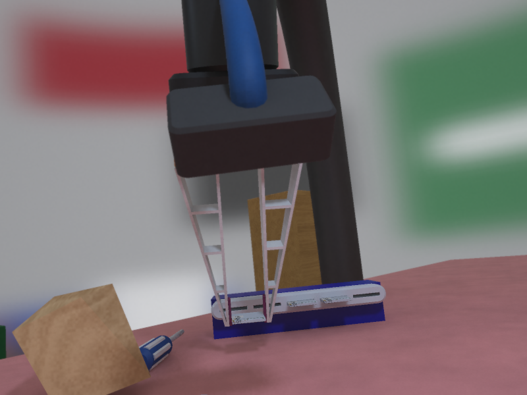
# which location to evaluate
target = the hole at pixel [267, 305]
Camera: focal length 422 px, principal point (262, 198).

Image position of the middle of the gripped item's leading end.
(246, 314)
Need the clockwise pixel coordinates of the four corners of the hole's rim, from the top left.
(253, 305), (280, 302), (281, 305), (253, 308)
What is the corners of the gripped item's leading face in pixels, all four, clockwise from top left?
(231, 314), (261, 311), (261, 314), (231, 317)
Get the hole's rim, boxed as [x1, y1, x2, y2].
[253, 302, 281, 308]
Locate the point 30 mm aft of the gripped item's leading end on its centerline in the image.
(248, 320)
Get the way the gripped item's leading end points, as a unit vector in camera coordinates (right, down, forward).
[-0.09, 0.11, 0.99]
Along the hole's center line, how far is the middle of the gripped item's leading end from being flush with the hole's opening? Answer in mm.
Can't tell exactly from nearly end-on: roughly 36 to 76 mm. A look from the side would help.
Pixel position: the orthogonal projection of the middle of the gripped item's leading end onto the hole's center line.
(270, 312)
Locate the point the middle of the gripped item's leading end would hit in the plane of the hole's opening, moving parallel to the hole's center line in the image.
(246, 307)
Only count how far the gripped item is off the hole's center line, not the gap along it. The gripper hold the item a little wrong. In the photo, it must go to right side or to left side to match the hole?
Right side
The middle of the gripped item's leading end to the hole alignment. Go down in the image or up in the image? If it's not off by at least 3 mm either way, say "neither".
neither
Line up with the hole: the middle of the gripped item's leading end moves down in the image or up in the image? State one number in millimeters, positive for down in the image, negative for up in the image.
-1.5
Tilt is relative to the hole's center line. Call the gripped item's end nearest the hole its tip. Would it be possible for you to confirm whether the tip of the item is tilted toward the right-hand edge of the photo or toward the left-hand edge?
It is tilted toward the left-hand edge.
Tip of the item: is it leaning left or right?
Left.
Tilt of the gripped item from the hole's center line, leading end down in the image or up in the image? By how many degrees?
up, 2 deg
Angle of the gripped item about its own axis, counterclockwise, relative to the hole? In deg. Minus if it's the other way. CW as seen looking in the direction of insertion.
-1
